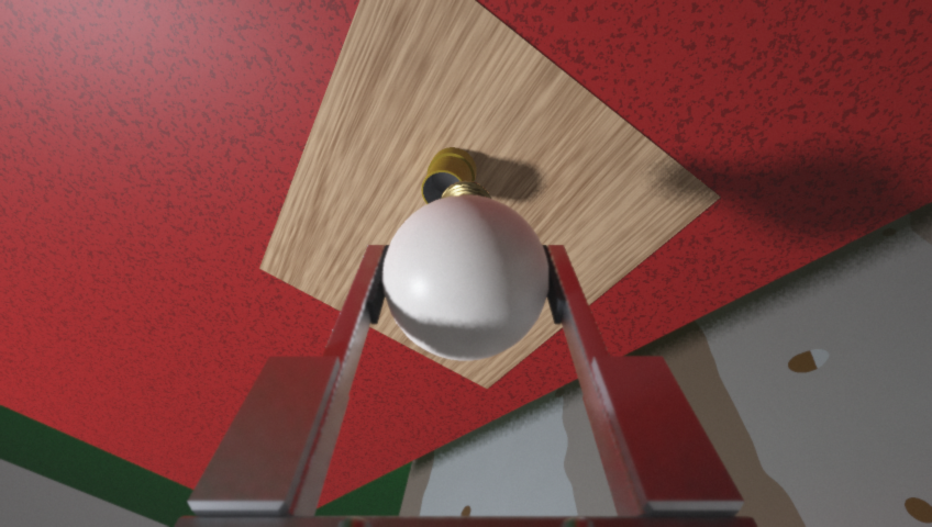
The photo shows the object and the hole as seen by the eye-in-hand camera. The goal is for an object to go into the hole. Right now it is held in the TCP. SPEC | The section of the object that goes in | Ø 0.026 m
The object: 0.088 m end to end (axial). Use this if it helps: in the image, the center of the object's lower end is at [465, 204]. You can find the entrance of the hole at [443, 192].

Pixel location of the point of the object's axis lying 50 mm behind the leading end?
[465, 262]
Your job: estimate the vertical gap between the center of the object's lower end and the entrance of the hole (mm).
55.8 mm
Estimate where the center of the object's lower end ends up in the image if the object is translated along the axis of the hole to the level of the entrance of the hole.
[478, 164]
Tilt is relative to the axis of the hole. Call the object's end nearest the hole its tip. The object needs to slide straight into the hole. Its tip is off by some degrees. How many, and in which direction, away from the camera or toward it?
3 degrees, away from the camera.
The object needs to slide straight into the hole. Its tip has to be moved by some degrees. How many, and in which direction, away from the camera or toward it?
3 degrees, toward the camera.
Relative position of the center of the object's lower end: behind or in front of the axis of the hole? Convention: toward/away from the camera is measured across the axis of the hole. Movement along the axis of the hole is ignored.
in front
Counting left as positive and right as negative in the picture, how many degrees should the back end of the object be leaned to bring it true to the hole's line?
7°
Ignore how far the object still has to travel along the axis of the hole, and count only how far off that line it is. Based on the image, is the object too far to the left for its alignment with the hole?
No
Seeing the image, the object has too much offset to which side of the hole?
The right
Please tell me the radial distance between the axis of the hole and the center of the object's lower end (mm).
29.5 mm
